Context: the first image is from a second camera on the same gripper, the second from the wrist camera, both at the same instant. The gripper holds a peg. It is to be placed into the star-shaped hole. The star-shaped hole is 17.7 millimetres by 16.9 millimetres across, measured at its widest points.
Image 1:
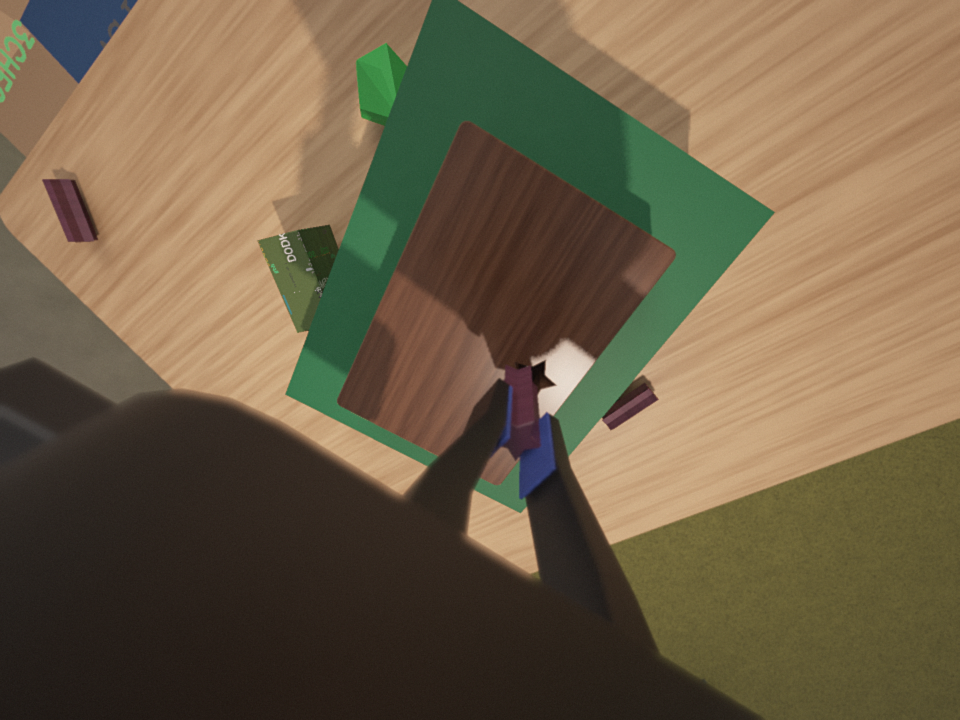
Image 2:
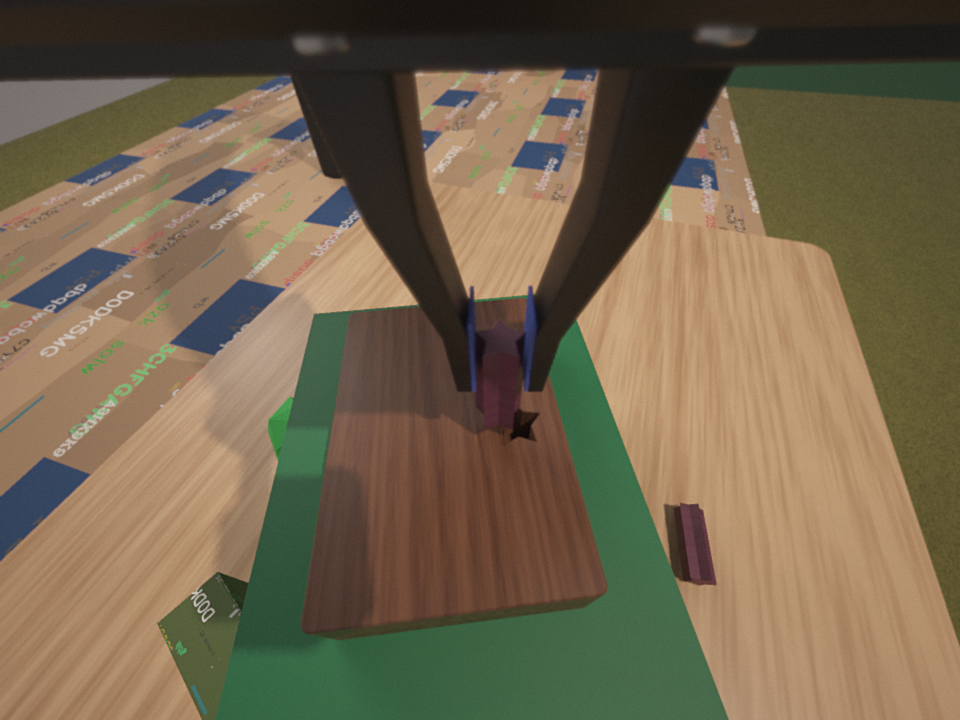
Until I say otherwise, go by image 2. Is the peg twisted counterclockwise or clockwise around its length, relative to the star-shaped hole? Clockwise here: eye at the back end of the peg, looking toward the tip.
Clockwise
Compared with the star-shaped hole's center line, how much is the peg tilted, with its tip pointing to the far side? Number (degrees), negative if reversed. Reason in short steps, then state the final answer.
Tip at (498, 414)
30 mm back along its center line: (500, 352)
If it were straight, that would be at (499, 353)
The difference has a component of 0.6 px to the far side
At about 2.95 px/mm, that's 0.6 / 2.95 = 0.2 mm
Its back end leans asin(0.2 / 30) = 0° that way
=> 0
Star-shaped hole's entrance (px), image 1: (531, 379)
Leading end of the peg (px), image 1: (517, 380)
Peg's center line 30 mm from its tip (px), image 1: (516, 427)
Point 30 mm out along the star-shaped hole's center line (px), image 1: (533, 425)
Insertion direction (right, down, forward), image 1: [0.10, -0.40, 0.91]
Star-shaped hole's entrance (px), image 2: (515, 422)
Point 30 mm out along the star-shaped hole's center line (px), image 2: (521, 367)
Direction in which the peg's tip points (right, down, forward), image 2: [0.02, 0.64, 0.77]
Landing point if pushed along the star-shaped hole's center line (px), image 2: (497, 424)
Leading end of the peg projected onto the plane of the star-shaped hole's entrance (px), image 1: (517, 371)
